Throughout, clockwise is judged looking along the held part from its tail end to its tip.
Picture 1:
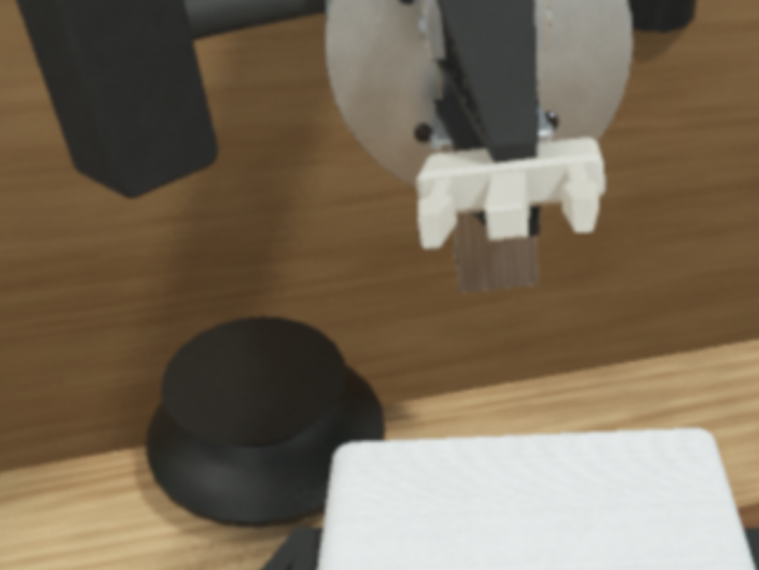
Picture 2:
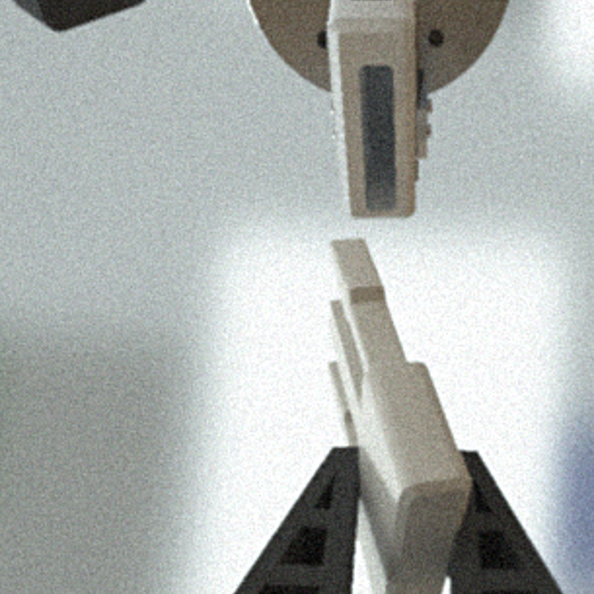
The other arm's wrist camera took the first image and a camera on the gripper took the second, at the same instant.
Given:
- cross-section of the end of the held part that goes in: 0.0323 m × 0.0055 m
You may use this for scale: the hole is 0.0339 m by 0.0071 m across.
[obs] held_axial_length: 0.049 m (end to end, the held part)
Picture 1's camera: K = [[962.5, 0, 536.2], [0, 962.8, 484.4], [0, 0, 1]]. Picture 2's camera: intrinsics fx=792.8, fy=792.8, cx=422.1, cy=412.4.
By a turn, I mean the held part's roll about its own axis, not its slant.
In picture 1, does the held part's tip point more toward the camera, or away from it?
Toward
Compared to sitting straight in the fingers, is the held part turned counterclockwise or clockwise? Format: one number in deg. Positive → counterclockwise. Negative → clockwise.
-4
